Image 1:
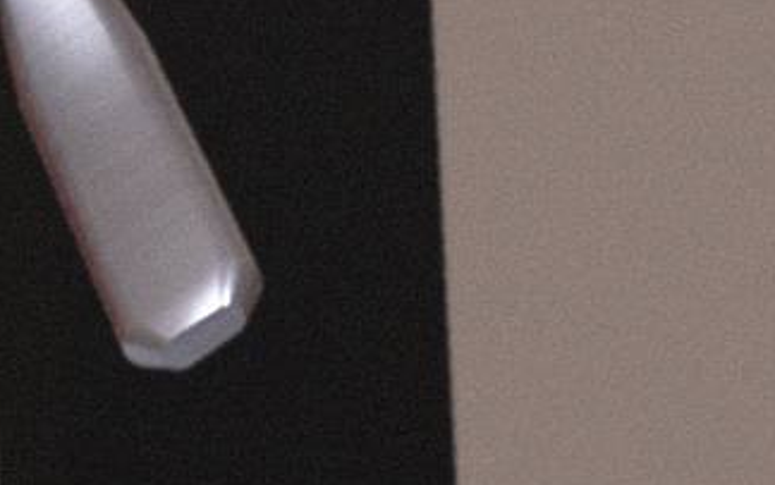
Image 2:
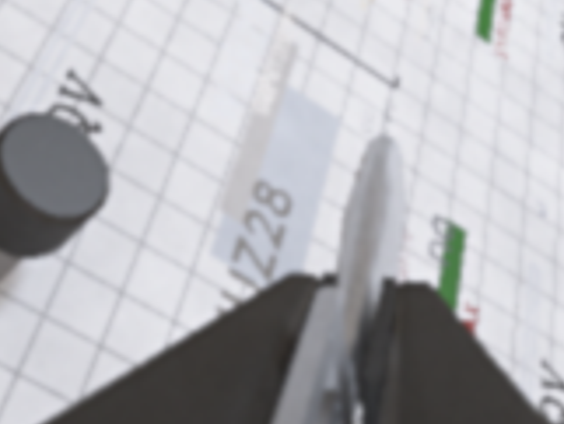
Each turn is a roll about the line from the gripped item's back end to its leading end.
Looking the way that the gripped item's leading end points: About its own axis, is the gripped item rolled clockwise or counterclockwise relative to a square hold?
counterclockwise
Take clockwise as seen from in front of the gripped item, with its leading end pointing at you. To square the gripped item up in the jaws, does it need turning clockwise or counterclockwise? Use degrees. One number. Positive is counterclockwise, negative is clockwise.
10
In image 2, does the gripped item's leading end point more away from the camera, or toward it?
away
